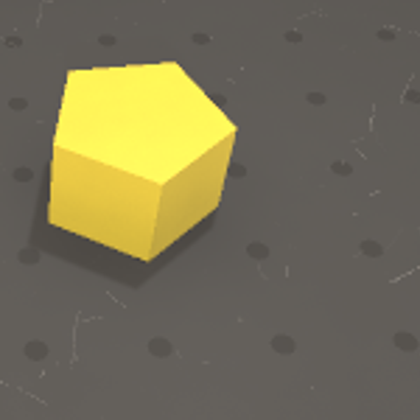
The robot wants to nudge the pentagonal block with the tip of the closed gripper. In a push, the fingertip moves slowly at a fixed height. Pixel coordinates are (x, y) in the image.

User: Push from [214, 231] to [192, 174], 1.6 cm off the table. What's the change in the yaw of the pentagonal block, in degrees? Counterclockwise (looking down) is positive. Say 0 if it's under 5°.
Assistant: 25
